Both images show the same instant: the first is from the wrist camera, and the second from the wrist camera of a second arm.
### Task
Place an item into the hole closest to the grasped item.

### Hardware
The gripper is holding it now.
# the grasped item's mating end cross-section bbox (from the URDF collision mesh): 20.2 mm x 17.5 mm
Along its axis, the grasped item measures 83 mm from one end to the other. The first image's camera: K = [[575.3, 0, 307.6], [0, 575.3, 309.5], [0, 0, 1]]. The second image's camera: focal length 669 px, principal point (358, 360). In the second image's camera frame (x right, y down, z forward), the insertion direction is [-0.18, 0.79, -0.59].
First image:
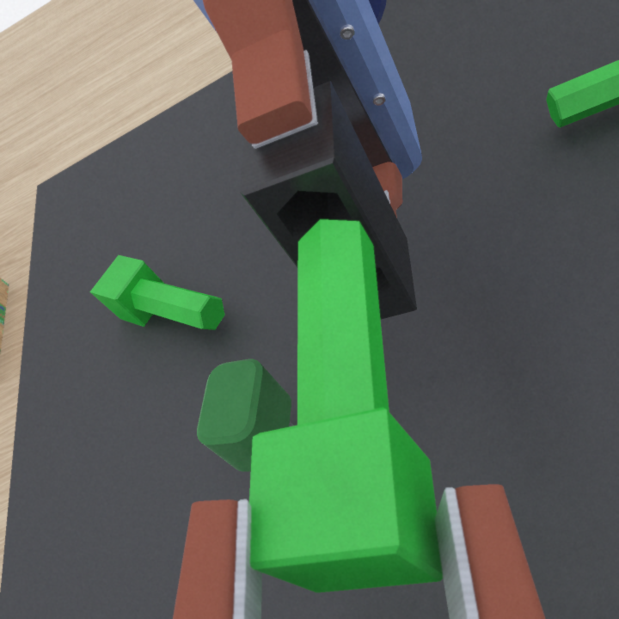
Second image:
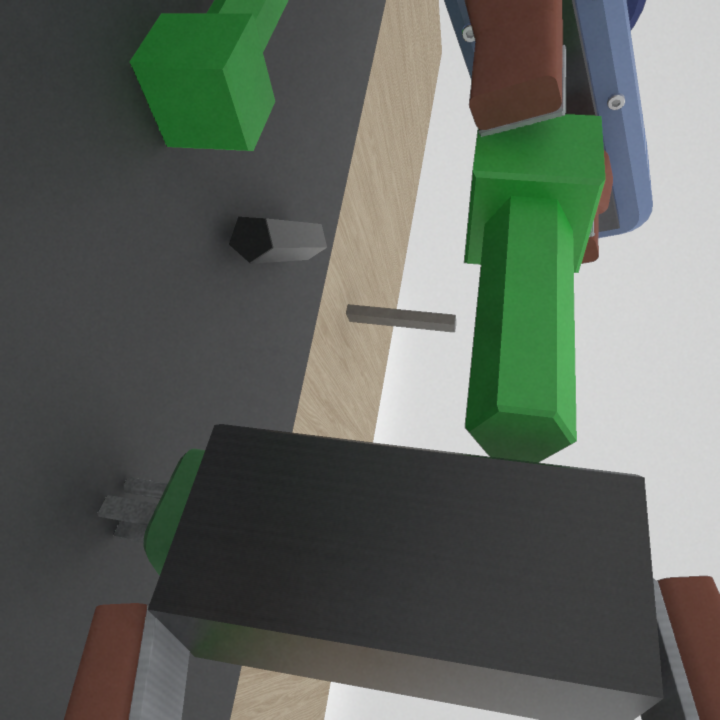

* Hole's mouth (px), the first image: (314, 216)
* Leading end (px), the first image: (335, 241)
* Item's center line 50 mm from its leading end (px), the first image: (343, 411)
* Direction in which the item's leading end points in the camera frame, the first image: [-0.01, -0.82, 0.58]
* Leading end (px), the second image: (519, 438)
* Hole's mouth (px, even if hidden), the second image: (532, 495)
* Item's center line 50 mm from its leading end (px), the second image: (527, 249)
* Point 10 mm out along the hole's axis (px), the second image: (533, 447)
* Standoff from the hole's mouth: 8.6 mm
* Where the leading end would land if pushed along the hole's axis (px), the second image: (517, 480)
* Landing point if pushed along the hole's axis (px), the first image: (334, 218)
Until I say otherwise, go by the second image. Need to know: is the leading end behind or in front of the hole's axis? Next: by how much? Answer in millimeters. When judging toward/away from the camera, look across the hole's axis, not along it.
In front, 5.1 mm
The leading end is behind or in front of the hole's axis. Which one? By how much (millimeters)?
In front, 5.1 mm
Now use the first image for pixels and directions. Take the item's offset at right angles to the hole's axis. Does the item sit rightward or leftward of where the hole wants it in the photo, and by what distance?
Rightward, 5.7 mm
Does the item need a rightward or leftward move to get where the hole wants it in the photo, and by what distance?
Leftward, 5.7 mm
